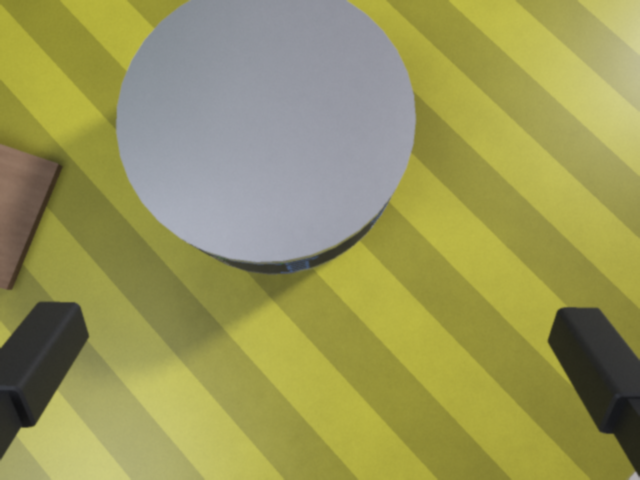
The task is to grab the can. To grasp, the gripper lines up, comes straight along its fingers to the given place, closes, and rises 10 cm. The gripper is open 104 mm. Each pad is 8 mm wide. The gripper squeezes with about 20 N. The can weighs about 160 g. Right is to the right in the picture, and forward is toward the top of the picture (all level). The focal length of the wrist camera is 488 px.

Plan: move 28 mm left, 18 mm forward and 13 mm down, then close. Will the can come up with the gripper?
No

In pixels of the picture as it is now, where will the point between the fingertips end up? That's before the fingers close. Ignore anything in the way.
(210, 251)

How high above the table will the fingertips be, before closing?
42 mm

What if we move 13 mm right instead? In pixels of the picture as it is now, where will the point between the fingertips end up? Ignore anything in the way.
(378, 322)

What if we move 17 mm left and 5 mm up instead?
(239, 322)

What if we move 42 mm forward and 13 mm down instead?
(318, 159)

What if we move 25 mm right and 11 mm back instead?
(432, 371)
